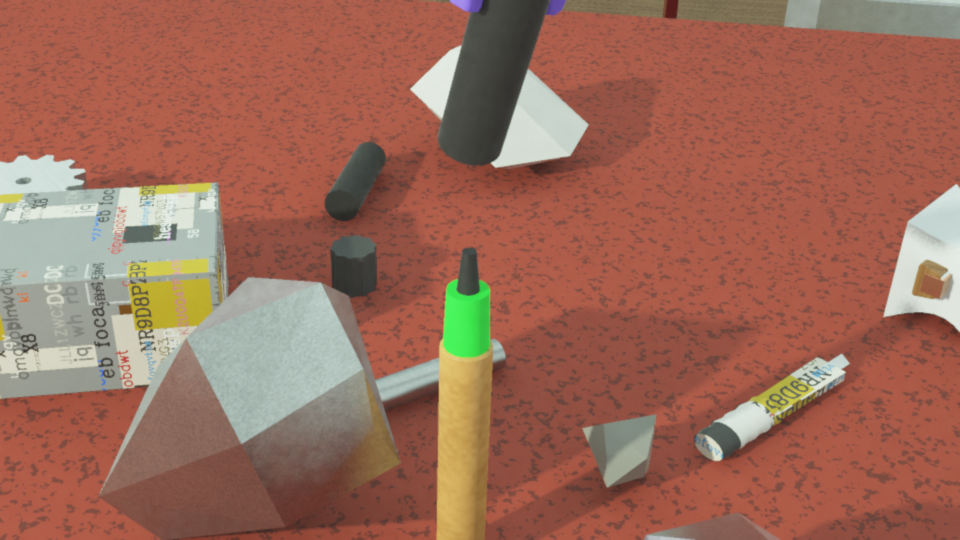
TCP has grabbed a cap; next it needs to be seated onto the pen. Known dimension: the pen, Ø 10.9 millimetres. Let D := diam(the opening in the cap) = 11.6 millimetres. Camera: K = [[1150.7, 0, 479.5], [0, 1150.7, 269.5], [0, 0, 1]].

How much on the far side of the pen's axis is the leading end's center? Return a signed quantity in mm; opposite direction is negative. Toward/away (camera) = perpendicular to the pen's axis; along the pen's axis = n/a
2.3

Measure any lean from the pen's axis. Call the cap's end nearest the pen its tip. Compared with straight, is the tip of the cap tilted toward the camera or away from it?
The tip is tilted 16° away from the camera.

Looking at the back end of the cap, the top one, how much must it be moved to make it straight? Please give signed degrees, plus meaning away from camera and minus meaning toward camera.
+16°

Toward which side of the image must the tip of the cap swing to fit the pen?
Right

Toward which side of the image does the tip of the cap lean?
Left
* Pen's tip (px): (469, 251)
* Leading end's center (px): (469, 143)
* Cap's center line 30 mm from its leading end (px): (502, 30)
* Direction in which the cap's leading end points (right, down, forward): [-0.22, 0.65, 0.73]
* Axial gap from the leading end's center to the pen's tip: 25.0 mm
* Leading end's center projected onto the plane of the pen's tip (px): (466, 245)
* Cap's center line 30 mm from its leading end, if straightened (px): (473, 6)
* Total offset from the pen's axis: 2.4 mm
